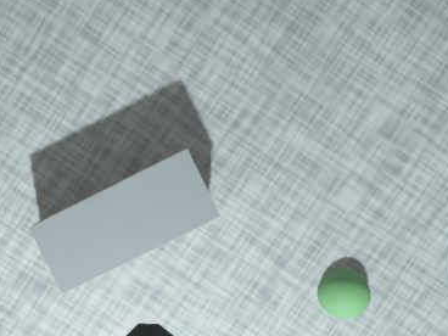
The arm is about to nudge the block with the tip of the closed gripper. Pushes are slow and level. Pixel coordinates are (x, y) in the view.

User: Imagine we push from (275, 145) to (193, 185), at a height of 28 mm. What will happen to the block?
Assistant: It slides along with almost no turn.

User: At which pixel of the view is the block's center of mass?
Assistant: (123, 218)

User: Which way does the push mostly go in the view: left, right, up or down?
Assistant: left
